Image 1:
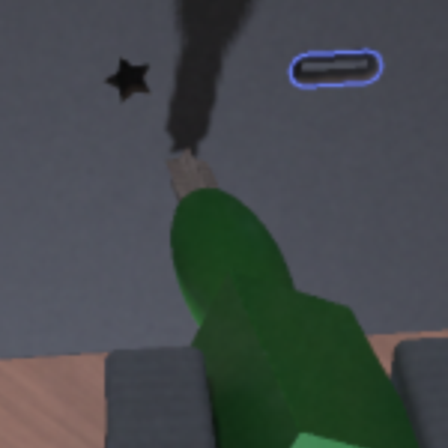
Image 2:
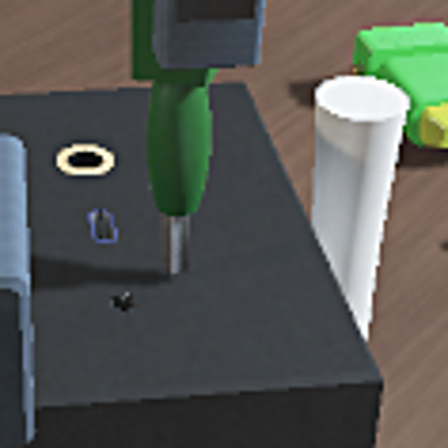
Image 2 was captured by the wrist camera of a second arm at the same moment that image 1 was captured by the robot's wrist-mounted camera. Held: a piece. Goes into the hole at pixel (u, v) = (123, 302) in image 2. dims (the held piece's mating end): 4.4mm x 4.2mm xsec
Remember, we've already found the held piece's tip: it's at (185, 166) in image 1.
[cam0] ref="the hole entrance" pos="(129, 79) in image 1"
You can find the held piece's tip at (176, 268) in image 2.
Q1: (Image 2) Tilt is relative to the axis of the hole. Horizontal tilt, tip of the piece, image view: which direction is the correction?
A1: Left
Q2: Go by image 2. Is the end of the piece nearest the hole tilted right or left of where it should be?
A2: right
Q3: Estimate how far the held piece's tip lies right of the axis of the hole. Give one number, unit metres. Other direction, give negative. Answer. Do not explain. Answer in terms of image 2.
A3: 0.0077
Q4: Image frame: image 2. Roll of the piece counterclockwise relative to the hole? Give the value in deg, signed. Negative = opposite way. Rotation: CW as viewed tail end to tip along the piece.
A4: -25
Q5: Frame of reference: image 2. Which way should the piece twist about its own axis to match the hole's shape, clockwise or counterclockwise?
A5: counterclockwise
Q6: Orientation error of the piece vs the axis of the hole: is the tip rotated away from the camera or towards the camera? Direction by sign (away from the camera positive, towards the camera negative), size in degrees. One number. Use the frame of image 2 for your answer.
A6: -5
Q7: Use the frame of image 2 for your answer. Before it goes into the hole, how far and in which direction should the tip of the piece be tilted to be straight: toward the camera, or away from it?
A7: 5° away from the camera
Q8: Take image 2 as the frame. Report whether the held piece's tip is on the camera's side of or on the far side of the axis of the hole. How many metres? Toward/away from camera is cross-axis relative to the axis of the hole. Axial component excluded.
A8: far side, 0.0069 m
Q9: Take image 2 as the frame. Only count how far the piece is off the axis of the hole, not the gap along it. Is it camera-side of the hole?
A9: No.
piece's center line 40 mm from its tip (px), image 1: (286, 397)
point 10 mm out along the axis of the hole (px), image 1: (138, 124)
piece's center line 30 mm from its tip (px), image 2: (179, 83)
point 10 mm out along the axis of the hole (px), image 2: (124, 246)
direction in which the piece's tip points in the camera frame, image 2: [0.02, 0.88, 0.47]
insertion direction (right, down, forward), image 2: [-0.01, 0.84, 0.54]
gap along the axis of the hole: 0.0018 m
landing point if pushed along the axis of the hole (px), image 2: (176, 278)
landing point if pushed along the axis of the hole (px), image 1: (183, 158)
